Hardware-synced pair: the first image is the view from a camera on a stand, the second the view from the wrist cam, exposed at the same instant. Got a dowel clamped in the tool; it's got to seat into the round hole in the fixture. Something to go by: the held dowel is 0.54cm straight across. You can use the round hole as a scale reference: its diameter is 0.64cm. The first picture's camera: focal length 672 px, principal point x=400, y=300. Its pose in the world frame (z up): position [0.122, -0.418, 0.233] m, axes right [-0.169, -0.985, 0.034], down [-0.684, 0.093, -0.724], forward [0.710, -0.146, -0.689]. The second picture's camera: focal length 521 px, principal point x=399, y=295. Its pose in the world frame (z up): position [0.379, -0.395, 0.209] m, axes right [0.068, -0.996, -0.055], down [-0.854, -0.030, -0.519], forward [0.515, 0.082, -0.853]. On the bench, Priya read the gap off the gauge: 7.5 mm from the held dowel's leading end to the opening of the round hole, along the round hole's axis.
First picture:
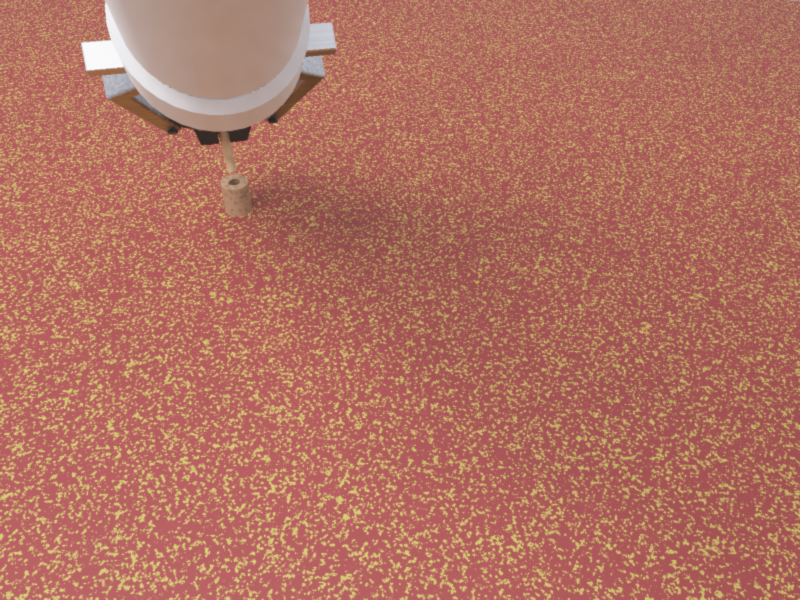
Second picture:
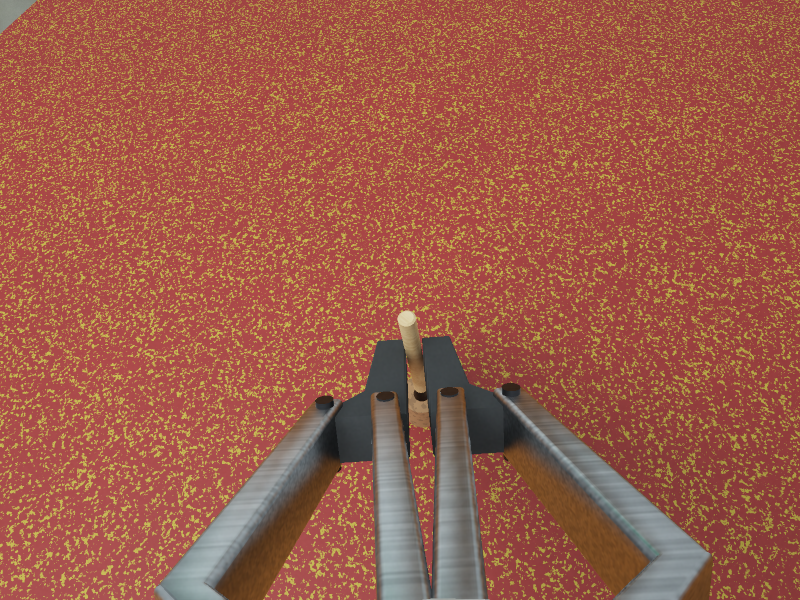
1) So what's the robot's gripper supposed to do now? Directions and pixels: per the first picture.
Swing the dowel's top 4° to the right, pivoting on its lower end. Then guide it straight in.
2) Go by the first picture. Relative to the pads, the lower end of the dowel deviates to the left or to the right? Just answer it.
right
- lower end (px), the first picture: x=232, y=170
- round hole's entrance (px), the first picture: x=234, y=182
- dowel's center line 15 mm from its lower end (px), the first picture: x=226, y=146
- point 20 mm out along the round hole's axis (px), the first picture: x=229, y=150
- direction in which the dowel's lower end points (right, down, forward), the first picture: [0.04, 0.73, 0.68]
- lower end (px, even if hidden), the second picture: x=421, y=386
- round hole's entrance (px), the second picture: x=421, y=393
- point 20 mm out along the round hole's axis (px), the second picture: x=420, y=373
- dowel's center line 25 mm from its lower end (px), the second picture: x=414, y=356
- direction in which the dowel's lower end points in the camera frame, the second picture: [0.12, 0.54, 0.83]
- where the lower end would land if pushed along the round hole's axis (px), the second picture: x=421, y=393
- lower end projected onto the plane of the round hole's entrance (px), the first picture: x=234, y=182
